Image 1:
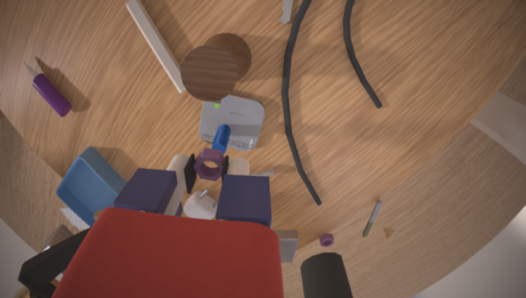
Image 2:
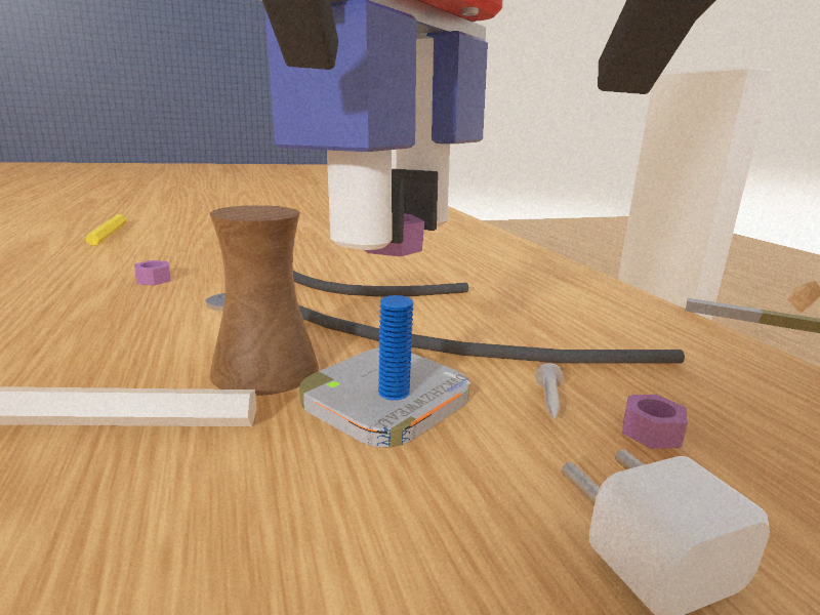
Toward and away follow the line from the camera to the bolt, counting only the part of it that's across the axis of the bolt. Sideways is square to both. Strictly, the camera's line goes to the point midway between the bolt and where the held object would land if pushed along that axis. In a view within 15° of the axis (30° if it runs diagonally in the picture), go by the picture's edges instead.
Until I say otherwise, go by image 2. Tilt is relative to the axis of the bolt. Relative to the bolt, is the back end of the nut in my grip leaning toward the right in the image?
Yes
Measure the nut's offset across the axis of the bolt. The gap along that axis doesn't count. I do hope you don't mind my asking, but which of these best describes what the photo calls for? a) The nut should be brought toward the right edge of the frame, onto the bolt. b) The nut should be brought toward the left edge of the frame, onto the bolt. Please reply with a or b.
a
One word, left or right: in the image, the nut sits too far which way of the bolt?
left
